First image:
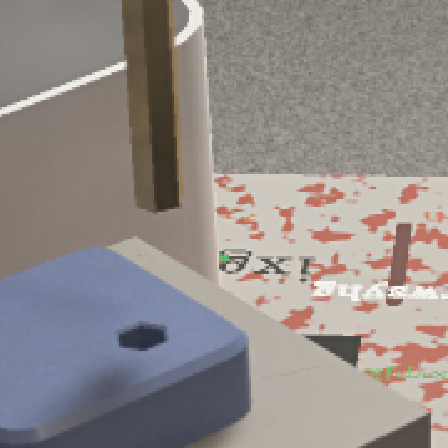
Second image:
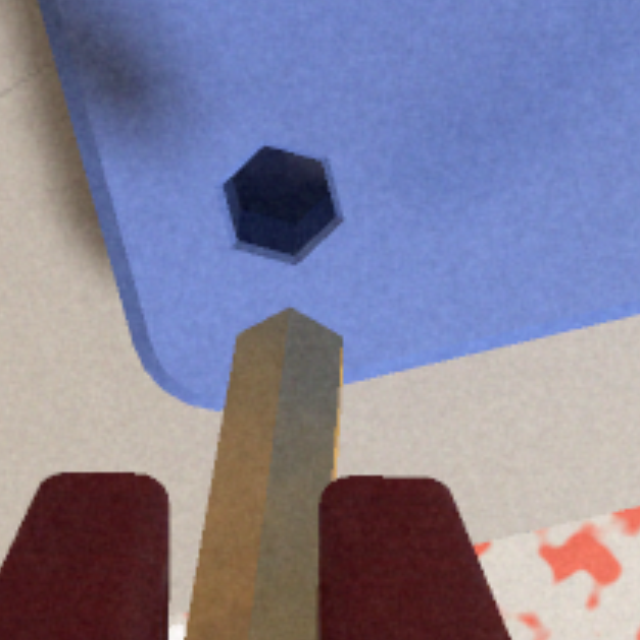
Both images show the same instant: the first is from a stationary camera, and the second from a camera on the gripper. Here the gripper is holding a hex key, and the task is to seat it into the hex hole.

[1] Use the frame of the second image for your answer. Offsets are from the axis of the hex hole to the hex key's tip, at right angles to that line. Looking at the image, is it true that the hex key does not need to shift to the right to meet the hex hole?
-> Yes

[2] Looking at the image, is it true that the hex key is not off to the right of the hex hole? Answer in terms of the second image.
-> No

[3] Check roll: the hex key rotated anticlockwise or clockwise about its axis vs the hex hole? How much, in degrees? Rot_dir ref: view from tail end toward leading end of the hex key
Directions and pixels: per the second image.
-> clockwise, 15 deg

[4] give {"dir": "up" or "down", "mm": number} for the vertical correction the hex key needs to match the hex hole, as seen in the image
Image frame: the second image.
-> {"dir": "up", "mm": 5}

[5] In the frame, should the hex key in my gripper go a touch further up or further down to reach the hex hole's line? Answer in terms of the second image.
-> up

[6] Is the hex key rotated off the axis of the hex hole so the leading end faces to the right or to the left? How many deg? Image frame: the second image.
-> right, 1 deg

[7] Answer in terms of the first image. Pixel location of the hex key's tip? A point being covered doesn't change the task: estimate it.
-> (160, 203)

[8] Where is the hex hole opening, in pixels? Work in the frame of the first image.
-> (141, 336)

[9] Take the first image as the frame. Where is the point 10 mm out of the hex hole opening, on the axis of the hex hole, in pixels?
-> (135, 271)

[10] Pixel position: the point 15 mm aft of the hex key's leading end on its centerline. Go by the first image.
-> (153, 99)

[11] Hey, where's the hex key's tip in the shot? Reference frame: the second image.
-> (289, 362)

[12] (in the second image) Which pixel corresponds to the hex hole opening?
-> (279, 202)

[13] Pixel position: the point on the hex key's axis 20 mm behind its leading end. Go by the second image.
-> (275, 480)

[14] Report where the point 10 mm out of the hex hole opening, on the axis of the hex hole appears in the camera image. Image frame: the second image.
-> (276, 244)

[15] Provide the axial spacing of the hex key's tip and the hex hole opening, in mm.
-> 19 mm

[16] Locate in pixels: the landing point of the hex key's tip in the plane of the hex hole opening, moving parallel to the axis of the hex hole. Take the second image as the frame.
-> (294, 273)

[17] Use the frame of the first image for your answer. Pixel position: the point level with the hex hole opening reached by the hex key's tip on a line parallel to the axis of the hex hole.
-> (169, 325)

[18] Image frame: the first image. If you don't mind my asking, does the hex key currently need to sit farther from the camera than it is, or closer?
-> closer
